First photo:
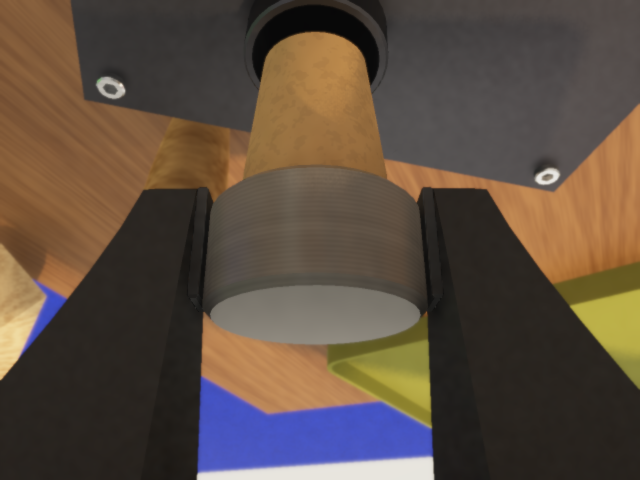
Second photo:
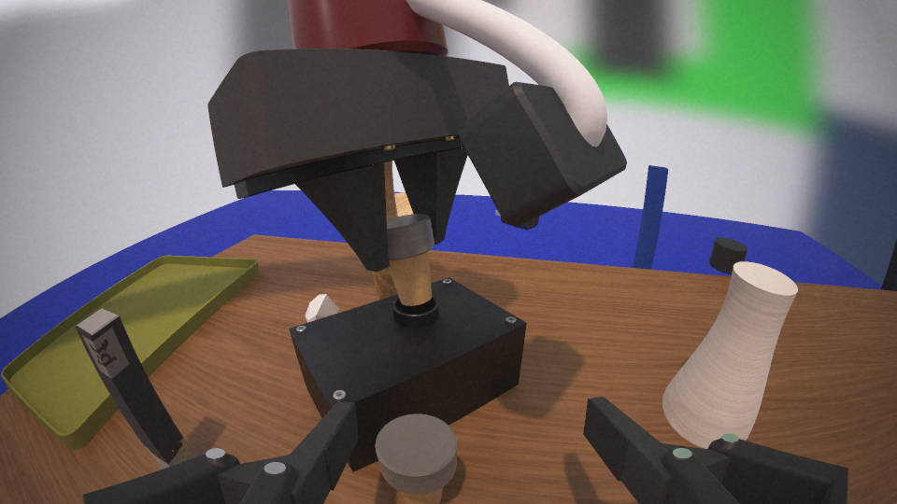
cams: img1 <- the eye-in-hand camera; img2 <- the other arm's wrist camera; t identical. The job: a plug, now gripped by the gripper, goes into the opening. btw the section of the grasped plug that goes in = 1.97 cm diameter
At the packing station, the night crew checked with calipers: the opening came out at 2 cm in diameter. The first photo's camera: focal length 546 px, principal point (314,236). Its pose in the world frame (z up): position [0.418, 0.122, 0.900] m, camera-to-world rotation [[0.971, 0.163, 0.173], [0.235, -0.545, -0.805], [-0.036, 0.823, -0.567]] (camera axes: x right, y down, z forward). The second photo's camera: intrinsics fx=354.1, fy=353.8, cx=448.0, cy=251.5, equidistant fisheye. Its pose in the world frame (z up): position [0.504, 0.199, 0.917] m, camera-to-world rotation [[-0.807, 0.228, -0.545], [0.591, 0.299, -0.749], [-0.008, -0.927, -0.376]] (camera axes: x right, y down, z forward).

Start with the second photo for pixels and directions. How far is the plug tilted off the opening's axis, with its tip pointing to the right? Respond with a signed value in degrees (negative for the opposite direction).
+8

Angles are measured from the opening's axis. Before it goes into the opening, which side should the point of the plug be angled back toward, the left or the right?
It should be angled back toward the left.

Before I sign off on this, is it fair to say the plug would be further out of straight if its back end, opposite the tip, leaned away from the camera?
Yes

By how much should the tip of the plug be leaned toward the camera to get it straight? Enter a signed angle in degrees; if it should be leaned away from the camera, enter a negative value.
-6°

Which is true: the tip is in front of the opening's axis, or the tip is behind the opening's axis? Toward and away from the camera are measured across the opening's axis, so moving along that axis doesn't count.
In front

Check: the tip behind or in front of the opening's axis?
In front

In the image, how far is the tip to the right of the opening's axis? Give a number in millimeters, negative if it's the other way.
+0.6

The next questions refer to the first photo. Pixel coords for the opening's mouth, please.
(315,62)

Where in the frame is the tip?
(314,70)

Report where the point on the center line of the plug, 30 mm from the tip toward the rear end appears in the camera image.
(315,250)

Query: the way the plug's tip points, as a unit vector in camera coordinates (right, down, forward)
[0.00, -0.91, 0.42]

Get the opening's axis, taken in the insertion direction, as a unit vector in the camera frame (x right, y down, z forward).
[0.04, -0.82, 0.57]

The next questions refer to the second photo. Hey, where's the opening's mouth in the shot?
(415,303)

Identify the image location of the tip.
(416,298)

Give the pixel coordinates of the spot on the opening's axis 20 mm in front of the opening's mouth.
(413,266)

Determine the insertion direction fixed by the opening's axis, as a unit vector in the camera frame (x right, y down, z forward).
[0.01, 0.93, 0.38]

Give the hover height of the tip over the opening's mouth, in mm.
2.9 mm

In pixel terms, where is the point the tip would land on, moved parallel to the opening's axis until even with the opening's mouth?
(416,303)

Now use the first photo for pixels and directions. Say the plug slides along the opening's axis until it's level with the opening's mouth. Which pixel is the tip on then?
(315,58)

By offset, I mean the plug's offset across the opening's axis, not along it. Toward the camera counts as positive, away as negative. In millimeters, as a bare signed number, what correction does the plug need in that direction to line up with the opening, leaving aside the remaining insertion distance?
-0.8

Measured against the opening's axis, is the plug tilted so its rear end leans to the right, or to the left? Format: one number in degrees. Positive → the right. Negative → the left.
+3

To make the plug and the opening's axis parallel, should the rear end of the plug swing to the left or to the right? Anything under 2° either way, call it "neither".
Left
